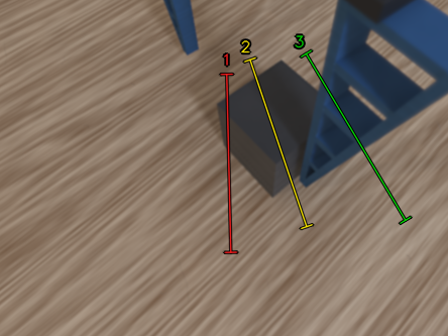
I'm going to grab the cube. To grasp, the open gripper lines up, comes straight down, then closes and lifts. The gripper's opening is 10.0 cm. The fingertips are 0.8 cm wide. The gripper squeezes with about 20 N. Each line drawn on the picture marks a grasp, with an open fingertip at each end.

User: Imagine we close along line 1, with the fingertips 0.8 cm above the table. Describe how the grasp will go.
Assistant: It slips out as the fingers close.
